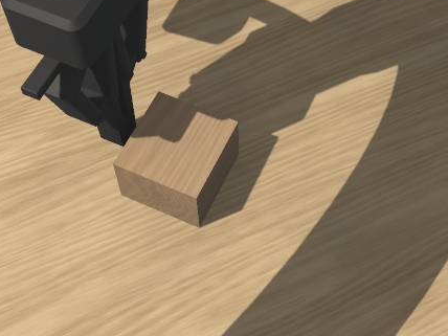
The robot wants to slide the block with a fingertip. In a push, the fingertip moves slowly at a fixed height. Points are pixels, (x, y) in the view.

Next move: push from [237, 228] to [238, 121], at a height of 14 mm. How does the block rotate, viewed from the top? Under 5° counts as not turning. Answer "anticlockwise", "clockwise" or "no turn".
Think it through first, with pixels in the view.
In the view, it goes mostly up.
The center of mass is at [178, 159].
The push's line passes right of the center of mass.
Pushing up, right of the center of mass, turns it counterclockwise.
Answer: anticlockwise
